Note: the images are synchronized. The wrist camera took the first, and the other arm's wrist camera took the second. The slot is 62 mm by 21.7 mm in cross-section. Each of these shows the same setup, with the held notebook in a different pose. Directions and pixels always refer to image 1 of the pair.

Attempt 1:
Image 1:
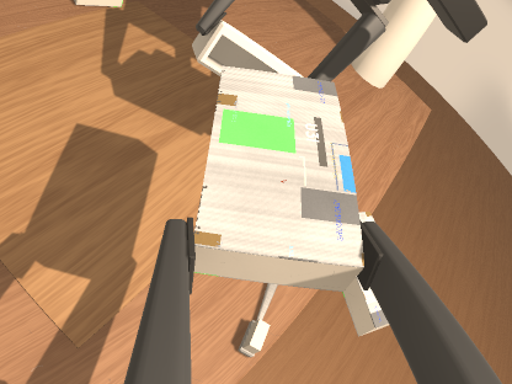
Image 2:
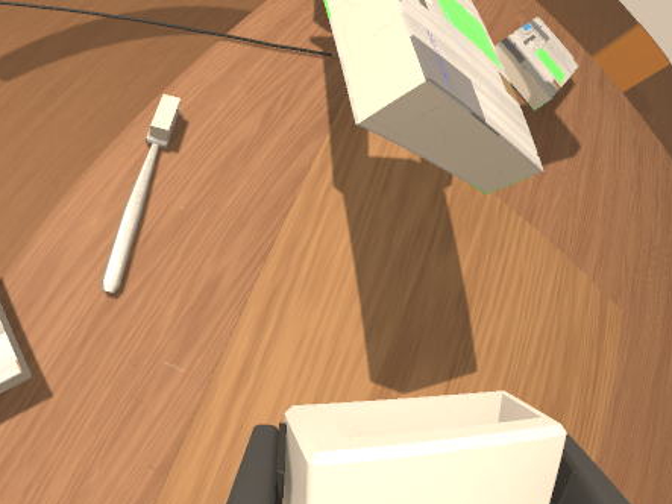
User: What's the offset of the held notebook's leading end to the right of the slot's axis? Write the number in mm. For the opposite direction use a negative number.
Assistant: 1
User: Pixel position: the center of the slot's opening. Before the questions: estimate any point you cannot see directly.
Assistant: (249, 70)
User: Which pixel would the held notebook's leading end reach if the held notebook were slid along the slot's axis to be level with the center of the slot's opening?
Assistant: (250, 63)

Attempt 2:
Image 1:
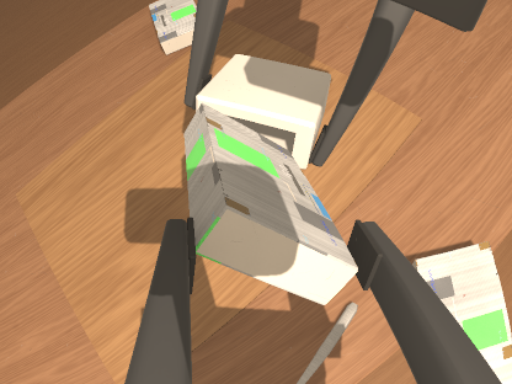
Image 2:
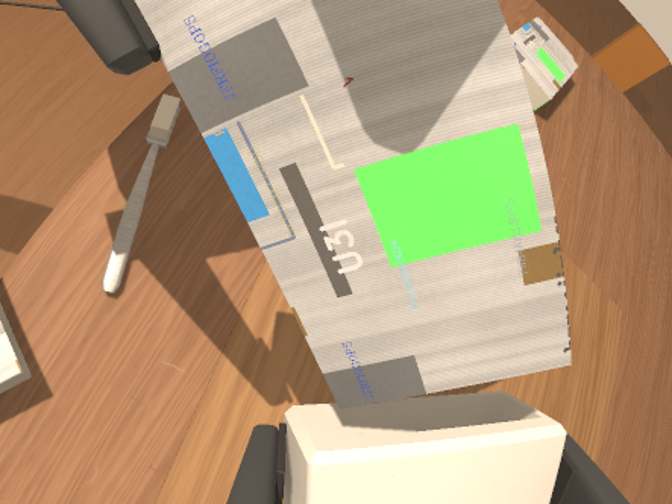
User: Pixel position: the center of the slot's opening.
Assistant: (245, 134)
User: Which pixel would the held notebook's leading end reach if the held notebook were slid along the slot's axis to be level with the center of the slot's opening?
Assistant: (246, 127)
